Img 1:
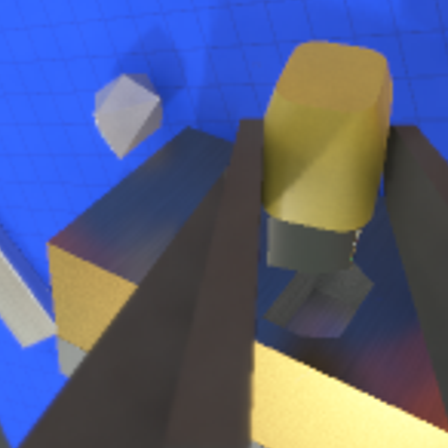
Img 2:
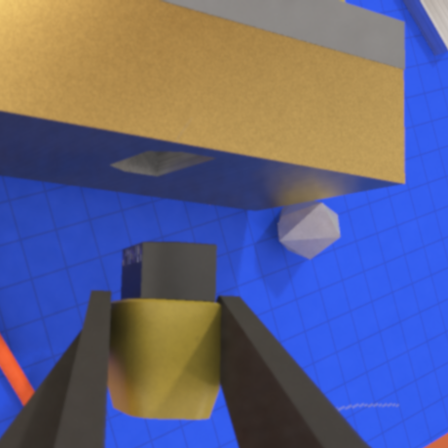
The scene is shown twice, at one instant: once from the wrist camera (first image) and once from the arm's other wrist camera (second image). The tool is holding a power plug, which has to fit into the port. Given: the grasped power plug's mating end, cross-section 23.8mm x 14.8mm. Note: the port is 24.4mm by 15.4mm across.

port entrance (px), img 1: x=323, y=295
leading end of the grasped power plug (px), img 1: x=319, y=232
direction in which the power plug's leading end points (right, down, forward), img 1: [-0.03, 0.88, 0.48]
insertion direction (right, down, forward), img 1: [-0.02, 0.88, 0.48]
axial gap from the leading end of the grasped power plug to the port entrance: 20 mm
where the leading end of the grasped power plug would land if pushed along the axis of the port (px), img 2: x=167, y=160
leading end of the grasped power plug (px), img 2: x=164, y=247
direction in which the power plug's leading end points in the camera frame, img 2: [0.04, -0.99, 0.12]
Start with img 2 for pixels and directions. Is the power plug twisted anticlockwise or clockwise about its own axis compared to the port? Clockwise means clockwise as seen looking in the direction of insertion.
anticlockwise
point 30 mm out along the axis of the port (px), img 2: x=152, y=295
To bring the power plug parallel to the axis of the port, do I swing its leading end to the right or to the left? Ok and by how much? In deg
0 degrees
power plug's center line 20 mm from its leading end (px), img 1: x=327, y=147
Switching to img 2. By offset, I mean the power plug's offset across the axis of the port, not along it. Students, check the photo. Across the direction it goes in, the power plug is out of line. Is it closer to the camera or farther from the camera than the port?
Closer
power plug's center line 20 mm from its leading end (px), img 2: x=161, y=339
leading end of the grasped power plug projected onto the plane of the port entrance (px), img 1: x=313, y=307
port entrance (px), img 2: x=157, y=163
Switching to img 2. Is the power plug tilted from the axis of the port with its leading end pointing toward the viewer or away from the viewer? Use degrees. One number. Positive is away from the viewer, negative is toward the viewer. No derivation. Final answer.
0
